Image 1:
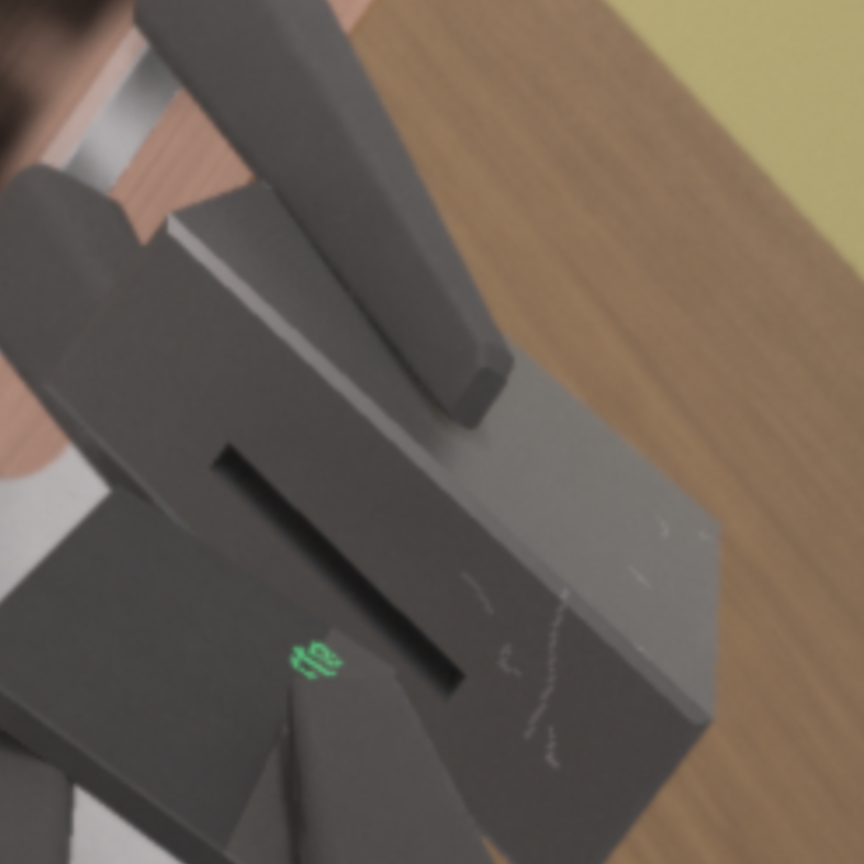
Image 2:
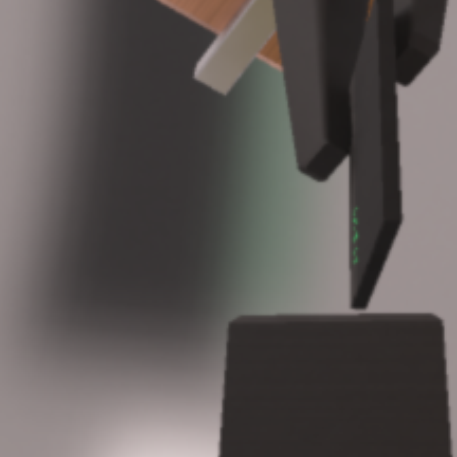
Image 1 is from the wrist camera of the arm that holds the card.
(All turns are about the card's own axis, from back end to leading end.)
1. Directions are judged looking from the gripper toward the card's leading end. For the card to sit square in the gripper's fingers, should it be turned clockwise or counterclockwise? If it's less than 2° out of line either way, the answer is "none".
counterclockwise
